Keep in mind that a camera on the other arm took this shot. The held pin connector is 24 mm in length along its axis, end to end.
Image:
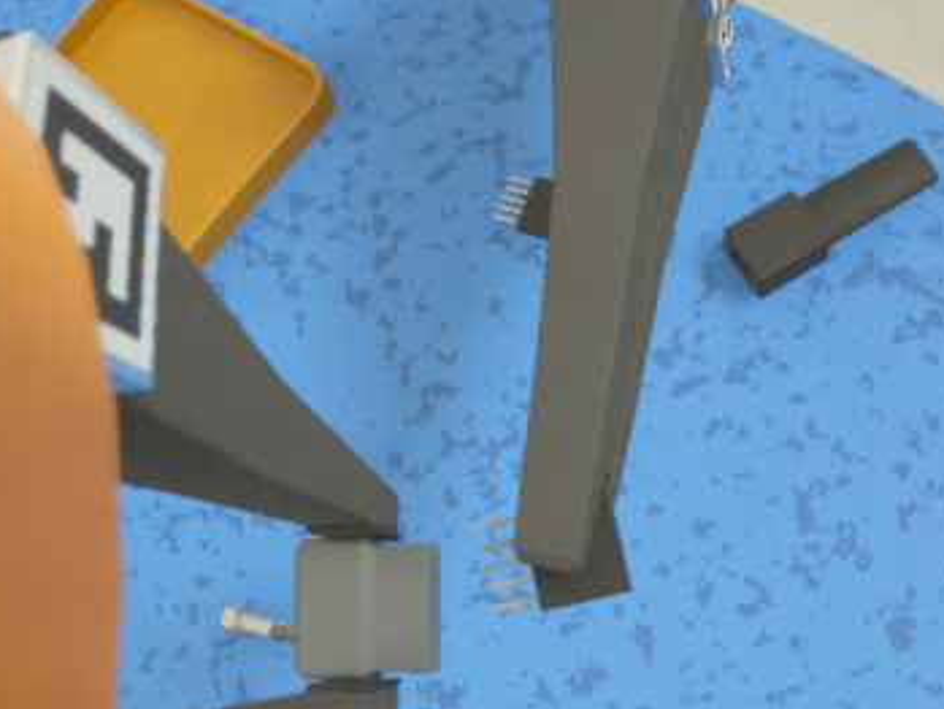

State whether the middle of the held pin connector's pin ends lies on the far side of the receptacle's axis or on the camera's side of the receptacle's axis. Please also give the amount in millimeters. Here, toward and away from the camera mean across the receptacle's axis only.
Far side, 11 mm
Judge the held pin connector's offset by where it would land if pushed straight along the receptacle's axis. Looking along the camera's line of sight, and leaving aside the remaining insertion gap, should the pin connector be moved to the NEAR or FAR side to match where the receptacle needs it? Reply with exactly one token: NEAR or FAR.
NEAR
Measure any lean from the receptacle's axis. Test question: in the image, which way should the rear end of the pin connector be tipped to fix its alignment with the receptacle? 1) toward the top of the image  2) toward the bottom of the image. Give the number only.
2
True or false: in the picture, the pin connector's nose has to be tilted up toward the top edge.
True
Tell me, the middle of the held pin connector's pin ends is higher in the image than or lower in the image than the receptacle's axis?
Higher
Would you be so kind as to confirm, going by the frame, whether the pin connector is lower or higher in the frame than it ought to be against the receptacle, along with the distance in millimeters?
Higher, 7 mm
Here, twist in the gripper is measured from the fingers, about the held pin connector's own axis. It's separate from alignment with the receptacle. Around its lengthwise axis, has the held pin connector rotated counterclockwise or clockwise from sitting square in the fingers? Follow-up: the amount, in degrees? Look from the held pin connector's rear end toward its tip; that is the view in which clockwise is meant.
0.0 deg
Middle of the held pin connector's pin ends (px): x=485, y=568
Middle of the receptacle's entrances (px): x=435, y=608
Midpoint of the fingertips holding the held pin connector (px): x=556, y=571
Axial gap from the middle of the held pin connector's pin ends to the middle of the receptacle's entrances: 5 mm
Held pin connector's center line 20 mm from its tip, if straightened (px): x=601, y=566
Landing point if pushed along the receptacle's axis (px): x=456, y=569
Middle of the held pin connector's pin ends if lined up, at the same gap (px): x=465, y=608
